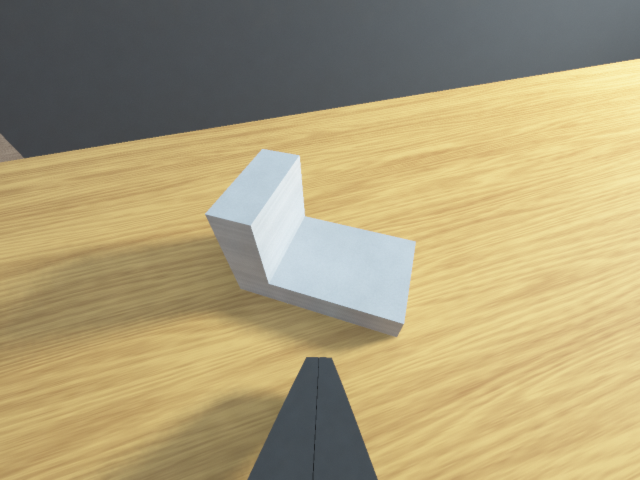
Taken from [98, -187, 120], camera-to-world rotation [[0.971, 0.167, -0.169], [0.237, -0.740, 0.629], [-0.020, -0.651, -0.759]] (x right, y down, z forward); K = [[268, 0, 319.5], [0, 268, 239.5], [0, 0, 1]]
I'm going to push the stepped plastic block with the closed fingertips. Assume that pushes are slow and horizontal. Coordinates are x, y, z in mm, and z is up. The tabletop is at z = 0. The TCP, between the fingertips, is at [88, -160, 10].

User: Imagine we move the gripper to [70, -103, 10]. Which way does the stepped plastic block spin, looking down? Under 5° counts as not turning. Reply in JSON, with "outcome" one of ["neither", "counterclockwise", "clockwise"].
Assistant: {"outcome": "counterclockwise"}

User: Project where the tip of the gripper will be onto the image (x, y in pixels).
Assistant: [310, 249]

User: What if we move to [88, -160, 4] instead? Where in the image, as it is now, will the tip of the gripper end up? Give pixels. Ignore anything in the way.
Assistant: [319, 375]

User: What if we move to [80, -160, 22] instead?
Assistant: [294, 356]

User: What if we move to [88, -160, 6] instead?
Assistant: [319, 374]
